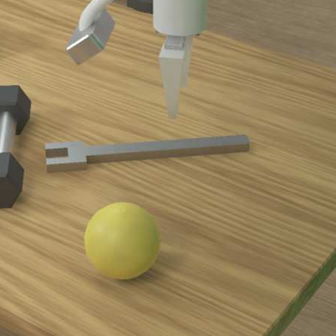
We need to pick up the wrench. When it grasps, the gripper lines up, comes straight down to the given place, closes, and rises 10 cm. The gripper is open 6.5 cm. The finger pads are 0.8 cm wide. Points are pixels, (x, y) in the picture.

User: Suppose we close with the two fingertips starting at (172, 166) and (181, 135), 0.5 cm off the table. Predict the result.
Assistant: It swings in the fingers, since they grip too far from its center of mass.
